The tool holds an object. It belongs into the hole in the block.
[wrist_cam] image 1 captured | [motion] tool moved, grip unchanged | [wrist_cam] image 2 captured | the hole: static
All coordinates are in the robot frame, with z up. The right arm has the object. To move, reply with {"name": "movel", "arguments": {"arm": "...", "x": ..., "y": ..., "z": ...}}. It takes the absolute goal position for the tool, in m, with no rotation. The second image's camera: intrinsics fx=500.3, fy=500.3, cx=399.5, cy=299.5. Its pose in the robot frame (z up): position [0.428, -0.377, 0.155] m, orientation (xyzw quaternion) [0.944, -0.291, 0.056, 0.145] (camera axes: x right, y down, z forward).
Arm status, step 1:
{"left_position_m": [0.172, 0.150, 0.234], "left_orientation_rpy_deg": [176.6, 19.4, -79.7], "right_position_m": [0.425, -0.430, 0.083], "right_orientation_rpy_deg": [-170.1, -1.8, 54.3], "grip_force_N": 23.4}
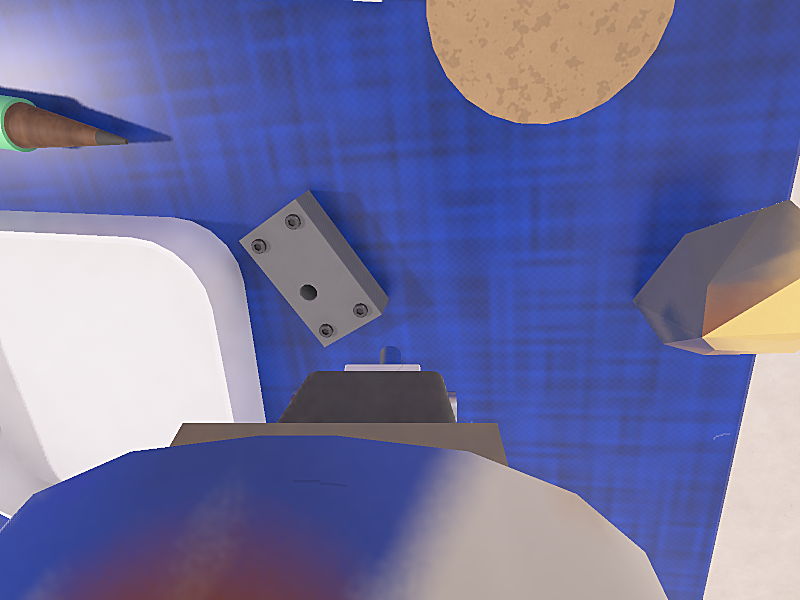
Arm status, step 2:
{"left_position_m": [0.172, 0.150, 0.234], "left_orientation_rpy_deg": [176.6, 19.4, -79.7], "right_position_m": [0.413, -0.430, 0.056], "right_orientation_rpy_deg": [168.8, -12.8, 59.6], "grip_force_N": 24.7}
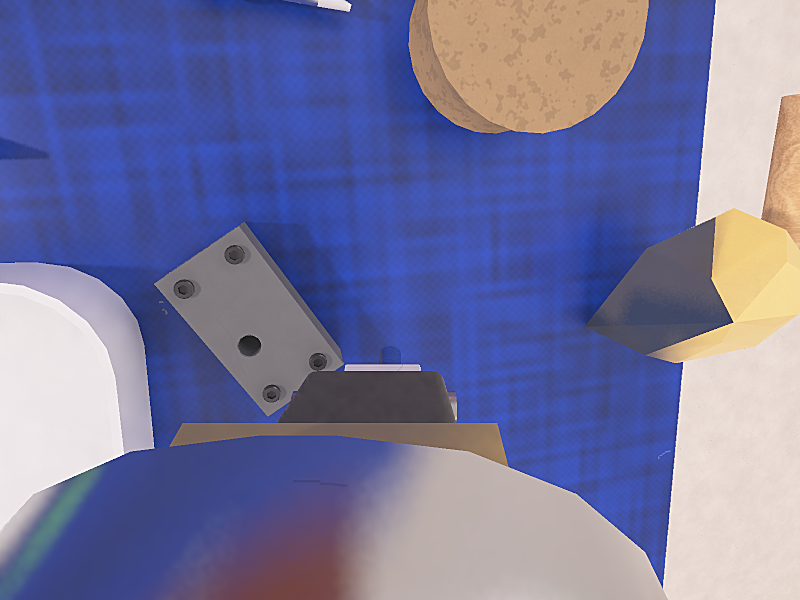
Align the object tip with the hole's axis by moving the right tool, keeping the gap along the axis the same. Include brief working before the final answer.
Now at [0.413, -0.430, 0.056]
Move by [-0.033, 0.019, 0.000]
x: 0.413 - 0.033 = 0.380
y: -0.430 + 0.019 = -0.411
z: 0.056 + 0.000 = 0.056
Answer: {"name": "movel", "arguments": {"arm": "right", "x": 0.380, "y": -0.411, "z": 0.056}}

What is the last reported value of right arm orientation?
[168.8, -12.8, 59.6]
